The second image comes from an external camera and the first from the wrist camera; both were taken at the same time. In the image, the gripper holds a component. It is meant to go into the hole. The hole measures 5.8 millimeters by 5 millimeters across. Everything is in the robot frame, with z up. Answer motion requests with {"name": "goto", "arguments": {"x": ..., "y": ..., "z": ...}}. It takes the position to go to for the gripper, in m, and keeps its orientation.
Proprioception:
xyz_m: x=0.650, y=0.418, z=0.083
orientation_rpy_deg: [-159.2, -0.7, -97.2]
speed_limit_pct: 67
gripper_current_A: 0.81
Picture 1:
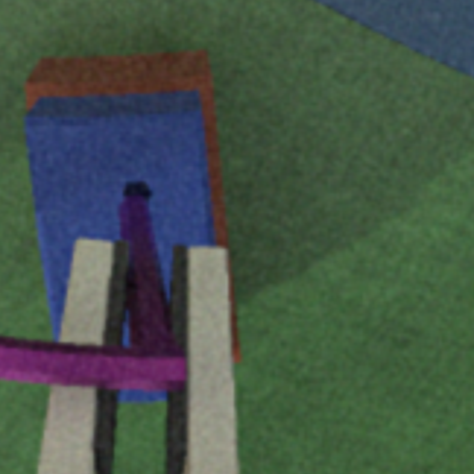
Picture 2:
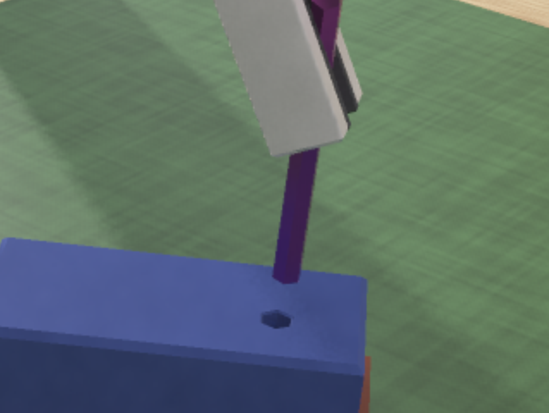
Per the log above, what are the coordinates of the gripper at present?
x=0.650, y=0.418, z=0.083
